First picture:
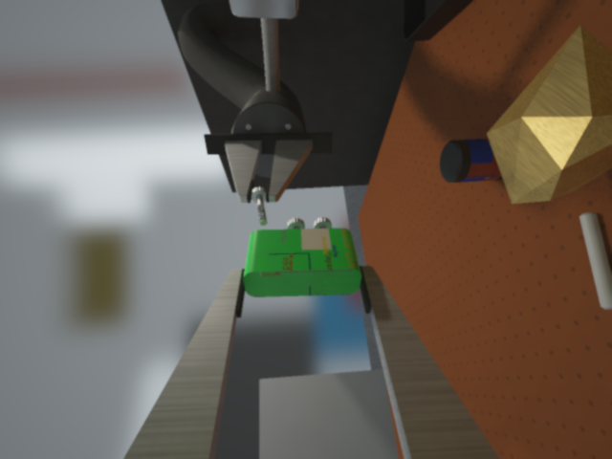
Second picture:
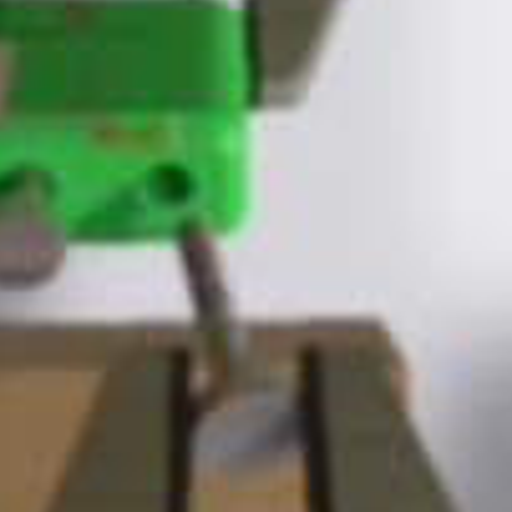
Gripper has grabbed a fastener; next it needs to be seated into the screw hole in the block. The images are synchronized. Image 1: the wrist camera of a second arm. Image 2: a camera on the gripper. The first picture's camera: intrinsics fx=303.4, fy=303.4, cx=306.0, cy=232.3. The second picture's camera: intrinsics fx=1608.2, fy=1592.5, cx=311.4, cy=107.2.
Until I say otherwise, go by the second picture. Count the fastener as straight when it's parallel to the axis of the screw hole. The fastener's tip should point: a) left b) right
b
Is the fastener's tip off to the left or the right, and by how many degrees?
The left, 9°
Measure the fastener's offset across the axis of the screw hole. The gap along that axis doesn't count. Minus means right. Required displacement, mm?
2.8 mm
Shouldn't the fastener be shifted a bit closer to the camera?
No
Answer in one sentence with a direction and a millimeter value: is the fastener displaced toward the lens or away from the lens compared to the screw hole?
It is displaced 2.2 mm toward the lens.
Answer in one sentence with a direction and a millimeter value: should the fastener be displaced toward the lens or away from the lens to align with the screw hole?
It should be displaced 2.2 mm away from the lens.
